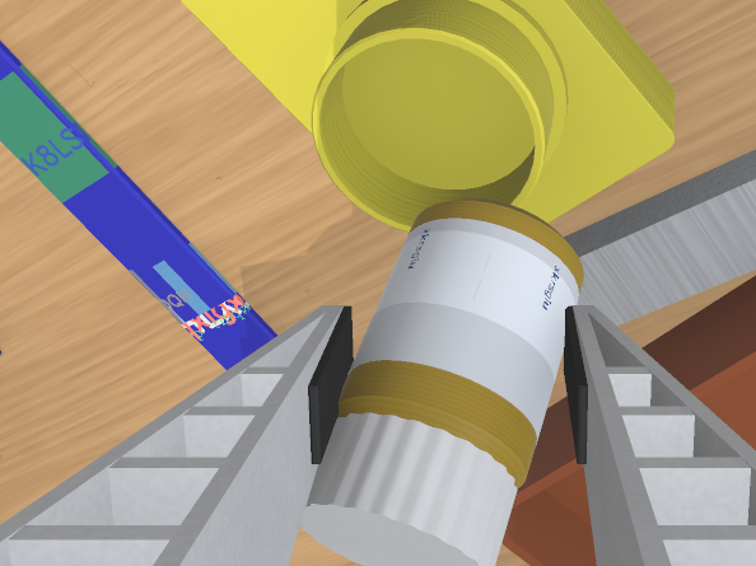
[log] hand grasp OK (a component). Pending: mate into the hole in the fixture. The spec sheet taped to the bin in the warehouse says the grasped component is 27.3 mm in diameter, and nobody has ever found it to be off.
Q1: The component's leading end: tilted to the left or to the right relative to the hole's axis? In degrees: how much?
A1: Right, 2 degrees
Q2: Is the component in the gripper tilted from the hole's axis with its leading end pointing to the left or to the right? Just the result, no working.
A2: Right
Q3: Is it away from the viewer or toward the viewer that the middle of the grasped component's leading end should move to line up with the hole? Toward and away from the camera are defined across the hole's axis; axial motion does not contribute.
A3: Toward
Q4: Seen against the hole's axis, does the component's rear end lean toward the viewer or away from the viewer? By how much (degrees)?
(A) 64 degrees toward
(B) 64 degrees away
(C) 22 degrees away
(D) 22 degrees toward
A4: C
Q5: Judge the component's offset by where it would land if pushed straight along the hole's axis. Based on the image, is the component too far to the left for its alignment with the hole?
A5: No
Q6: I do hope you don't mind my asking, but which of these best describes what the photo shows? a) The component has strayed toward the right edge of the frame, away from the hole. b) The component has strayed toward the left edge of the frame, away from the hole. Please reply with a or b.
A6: a
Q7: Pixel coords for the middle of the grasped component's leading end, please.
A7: [500, 246]
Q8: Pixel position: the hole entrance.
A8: [425, 139]
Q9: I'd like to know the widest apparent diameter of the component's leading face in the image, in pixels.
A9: 151 px
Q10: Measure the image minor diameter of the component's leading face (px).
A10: 80 px
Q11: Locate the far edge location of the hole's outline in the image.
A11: [400, 223]
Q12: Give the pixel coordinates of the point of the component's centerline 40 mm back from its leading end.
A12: [411, 493]
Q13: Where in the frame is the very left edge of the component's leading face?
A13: [429, 219]
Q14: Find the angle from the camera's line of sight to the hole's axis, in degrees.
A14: 32 degrees
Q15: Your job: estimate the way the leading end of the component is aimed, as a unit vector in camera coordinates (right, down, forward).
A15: [0.29, -0.76, 0.59]
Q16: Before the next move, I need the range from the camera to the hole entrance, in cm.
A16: 15.0 cm
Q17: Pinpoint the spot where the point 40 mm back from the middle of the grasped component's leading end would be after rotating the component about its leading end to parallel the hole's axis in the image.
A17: [449, 440]
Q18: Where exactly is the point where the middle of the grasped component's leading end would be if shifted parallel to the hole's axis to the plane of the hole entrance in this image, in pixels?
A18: [504, 229]
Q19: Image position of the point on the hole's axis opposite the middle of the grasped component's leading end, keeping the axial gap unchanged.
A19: [419, 154]
